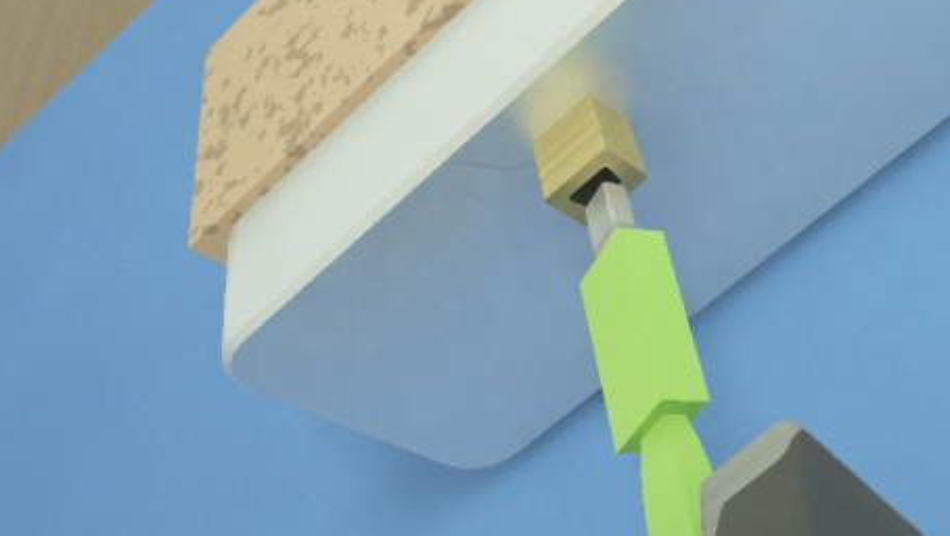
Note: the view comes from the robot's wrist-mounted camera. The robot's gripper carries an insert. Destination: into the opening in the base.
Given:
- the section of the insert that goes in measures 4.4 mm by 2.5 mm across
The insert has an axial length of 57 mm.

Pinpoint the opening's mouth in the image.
[596, 188]
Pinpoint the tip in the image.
[605, 197]
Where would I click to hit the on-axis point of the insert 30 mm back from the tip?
[686, 522]
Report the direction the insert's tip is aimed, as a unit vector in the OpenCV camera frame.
[-0.24, -0.72, 0.65]
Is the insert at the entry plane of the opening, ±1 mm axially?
Yes
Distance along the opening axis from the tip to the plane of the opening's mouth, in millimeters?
0 mm
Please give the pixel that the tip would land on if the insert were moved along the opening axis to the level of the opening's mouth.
[604, 193]
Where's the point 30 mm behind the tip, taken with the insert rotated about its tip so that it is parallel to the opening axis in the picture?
[690, 490]
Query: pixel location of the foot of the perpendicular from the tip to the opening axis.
[597, 192]
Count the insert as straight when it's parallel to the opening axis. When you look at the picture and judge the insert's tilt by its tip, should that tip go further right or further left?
The tip should go further left.
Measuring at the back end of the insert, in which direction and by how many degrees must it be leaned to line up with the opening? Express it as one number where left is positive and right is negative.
-2°
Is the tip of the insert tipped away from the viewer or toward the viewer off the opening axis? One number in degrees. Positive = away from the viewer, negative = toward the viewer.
-9
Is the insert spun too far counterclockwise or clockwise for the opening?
Counterclockwise
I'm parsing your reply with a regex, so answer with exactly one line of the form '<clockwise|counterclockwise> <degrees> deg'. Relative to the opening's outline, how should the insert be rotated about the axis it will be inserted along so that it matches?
clockwise 25 deg
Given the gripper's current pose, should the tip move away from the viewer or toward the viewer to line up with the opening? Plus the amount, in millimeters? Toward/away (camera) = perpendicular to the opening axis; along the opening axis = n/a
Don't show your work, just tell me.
Toward, 1 mm
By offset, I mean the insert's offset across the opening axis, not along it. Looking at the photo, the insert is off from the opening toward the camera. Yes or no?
No
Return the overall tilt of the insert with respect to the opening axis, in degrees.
9 degrees
